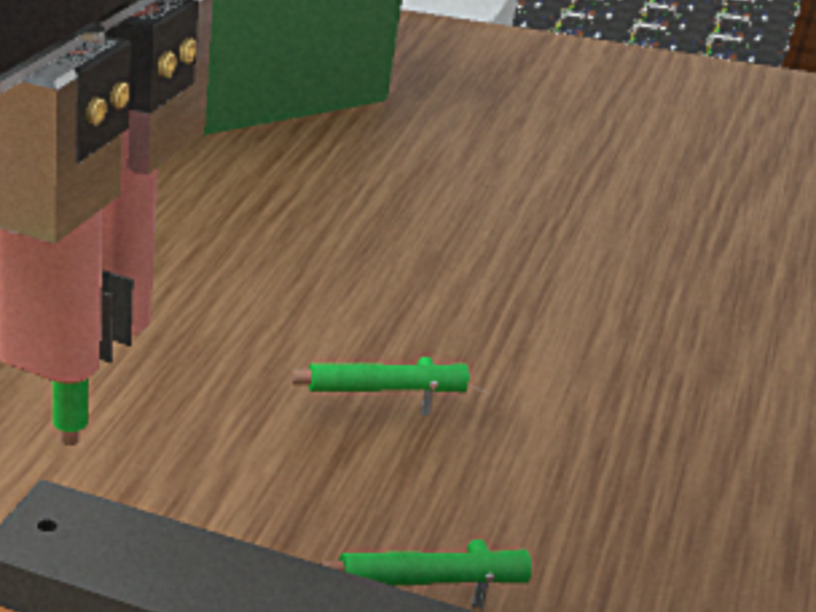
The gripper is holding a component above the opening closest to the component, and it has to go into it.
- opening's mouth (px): (47, 525)
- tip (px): (70, 440)
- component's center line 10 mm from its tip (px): (70, 402)
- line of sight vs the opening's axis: 54 degrees
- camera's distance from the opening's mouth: 34.5 cm
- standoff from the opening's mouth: 22.4 mm
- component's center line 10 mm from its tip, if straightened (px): (71, 401)
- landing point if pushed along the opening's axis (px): (67, 525)
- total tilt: 2 degrees
